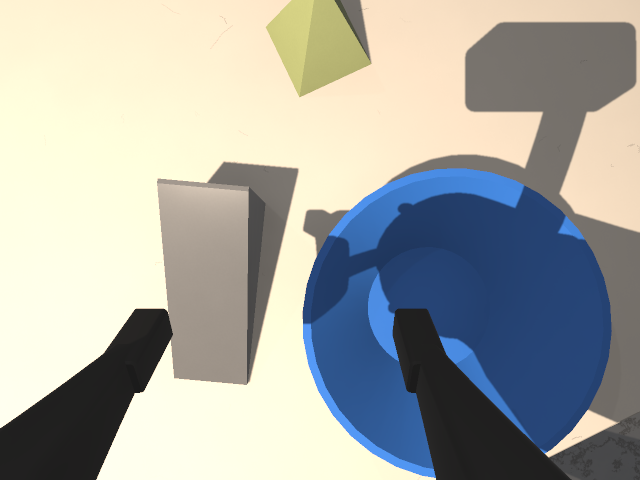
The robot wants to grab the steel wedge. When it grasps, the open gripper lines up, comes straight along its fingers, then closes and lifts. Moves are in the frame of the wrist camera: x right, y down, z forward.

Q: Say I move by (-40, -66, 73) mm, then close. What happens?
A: The fingers miss it, and close on air.

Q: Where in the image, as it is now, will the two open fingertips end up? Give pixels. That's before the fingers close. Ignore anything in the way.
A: (148, 144) and (275, 144)

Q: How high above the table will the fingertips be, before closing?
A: 32 mm

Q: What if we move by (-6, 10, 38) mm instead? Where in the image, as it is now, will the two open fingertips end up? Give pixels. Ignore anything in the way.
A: (196, 324) and (355, 324)

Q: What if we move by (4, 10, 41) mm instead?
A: (225, 325) and (382, 325)
